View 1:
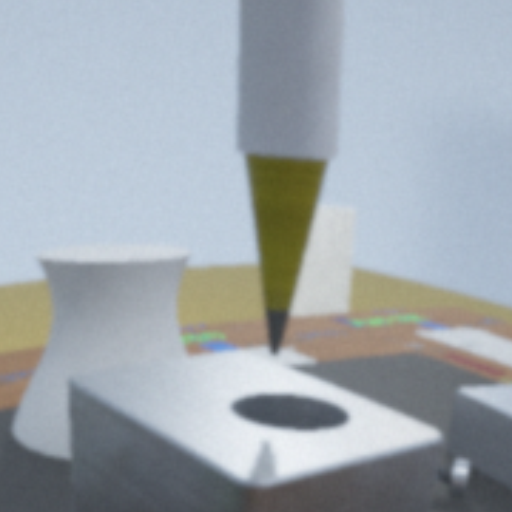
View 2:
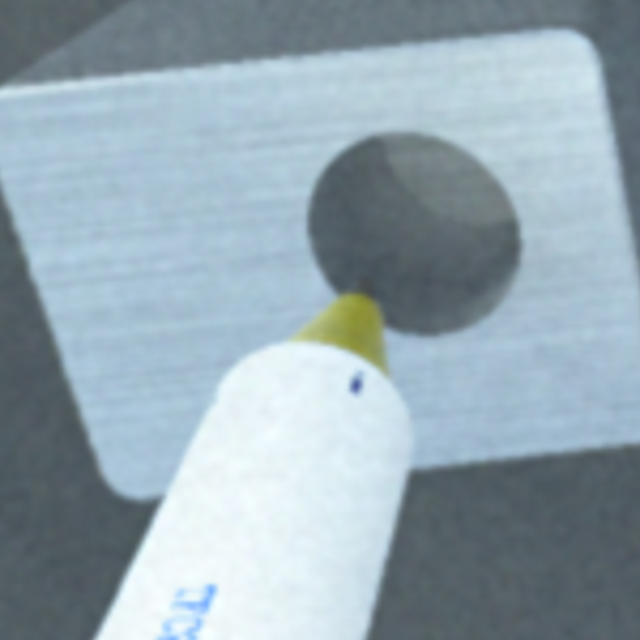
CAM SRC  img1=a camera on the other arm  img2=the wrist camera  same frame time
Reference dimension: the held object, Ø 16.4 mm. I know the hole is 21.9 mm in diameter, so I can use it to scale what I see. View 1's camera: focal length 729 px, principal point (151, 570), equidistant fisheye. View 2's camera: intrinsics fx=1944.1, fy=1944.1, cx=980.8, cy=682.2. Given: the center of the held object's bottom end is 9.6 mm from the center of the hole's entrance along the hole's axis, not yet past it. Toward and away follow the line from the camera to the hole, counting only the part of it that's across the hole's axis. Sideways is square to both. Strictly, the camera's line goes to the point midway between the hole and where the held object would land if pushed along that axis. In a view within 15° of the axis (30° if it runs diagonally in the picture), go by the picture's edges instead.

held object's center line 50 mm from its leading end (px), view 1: (290, 68)

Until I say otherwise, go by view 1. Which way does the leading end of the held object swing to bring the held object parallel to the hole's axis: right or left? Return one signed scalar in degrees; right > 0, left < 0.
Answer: +0.5
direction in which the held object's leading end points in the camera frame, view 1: [0.00, 0.82, 0.58]
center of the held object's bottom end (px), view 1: (274, 354)

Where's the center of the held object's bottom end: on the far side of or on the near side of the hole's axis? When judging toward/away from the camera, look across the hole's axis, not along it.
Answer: far side

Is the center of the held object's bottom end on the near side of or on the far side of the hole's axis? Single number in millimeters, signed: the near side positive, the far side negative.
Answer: -1.6
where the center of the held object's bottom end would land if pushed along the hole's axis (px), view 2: (385, 255)

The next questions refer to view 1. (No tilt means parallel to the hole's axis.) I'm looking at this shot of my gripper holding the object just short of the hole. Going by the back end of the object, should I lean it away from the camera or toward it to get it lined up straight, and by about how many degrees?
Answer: Away from the camera, 3.9°

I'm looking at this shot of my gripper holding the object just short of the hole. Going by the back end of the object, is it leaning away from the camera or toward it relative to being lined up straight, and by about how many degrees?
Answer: Toward the camera, 3.9°

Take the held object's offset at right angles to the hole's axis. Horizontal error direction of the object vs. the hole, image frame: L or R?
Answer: L
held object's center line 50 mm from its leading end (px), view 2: (285, 511)
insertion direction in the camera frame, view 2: [-0.08, -0.50, 0.86]
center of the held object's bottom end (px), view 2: (367, 285)
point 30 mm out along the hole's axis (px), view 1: (302, 243)
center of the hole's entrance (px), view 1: (290, 410)
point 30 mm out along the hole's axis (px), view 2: (357, 337)
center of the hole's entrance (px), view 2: (415, 236)
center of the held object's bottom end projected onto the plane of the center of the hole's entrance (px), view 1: (270, 406)

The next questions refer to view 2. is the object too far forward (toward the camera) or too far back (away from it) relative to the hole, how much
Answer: too far back, 3.5 mm

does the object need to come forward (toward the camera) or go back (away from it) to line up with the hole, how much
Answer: forward, 3.5 mm
